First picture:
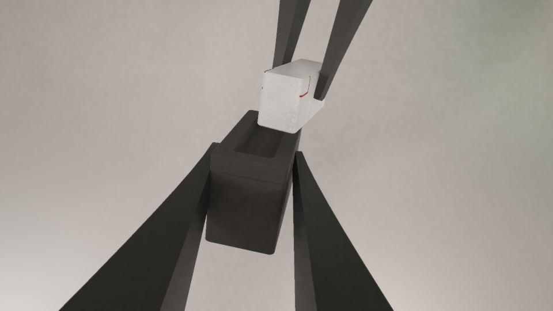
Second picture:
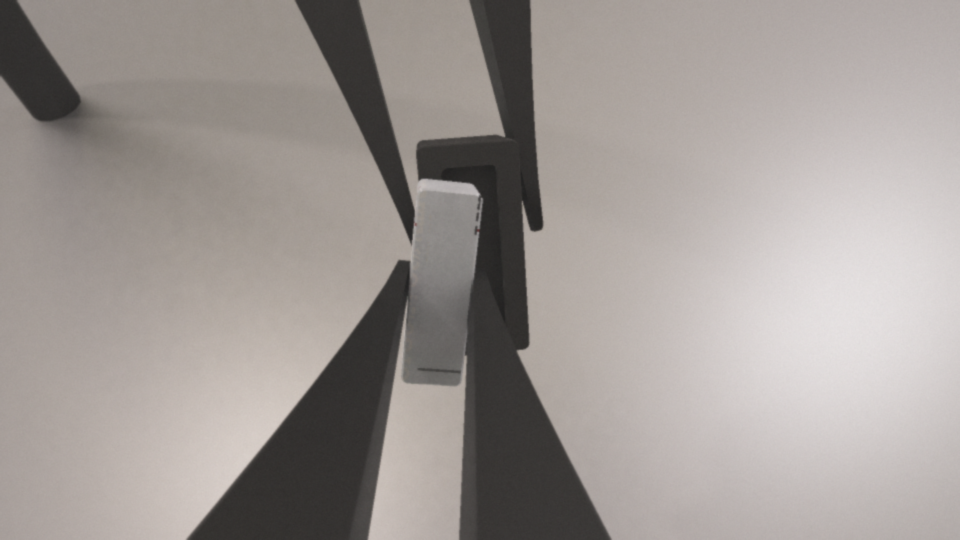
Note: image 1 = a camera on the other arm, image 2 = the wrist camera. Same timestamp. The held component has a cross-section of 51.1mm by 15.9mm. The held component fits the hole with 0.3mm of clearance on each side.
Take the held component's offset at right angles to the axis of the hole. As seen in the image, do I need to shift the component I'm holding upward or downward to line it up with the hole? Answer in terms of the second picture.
upward

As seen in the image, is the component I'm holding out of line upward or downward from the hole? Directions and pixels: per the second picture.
downward

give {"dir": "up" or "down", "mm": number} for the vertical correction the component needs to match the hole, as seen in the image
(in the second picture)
{"dir": "up", "mm": 3}

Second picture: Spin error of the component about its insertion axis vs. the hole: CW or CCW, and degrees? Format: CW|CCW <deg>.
CW 11

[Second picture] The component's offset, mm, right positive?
-12 mm

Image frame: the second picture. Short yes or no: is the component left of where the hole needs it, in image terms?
Yes
